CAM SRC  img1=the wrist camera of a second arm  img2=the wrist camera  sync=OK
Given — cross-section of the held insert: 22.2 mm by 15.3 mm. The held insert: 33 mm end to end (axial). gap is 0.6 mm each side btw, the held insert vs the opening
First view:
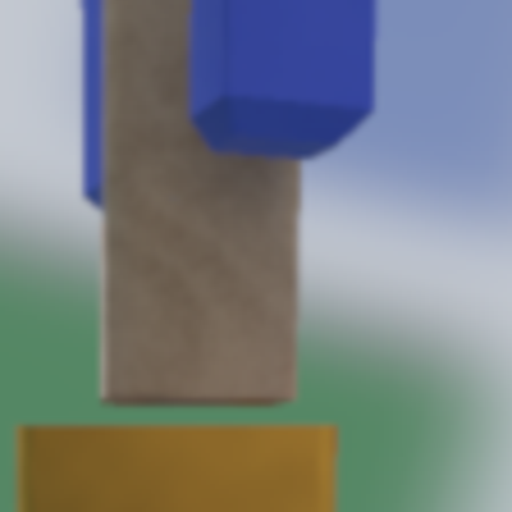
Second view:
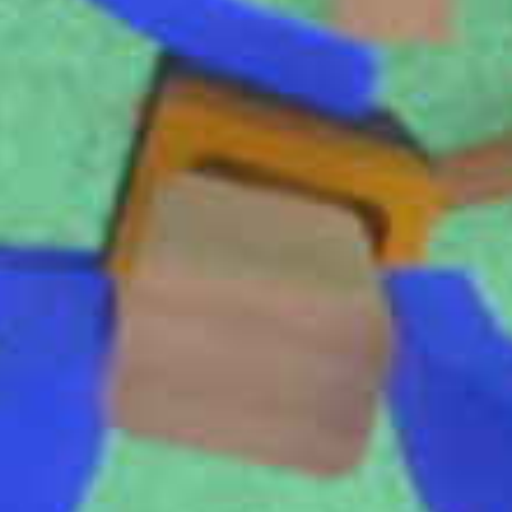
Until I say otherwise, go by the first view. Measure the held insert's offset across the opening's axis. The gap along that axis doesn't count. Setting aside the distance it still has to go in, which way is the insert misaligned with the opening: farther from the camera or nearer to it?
Nearer
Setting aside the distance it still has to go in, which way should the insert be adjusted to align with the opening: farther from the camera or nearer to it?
Farther
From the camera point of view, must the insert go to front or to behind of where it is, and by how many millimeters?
To behind, 2.2 mm
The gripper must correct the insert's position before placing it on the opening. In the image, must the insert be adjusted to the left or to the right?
To the left
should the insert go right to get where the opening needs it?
no
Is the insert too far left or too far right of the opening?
right
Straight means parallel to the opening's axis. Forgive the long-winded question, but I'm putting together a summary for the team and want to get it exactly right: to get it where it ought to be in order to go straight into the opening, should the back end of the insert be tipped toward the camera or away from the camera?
Away
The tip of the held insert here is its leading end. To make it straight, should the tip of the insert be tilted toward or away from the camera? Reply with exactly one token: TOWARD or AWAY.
TOWARD
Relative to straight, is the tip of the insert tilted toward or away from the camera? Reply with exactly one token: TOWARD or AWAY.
AWAY
